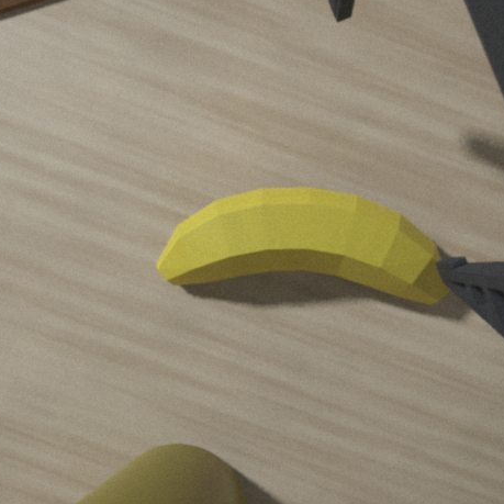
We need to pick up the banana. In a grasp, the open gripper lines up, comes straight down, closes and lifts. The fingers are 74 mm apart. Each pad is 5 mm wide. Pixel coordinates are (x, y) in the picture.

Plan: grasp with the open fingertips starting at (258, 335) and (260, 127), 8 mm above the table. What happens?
It's held firmly, and lifts cleanly.
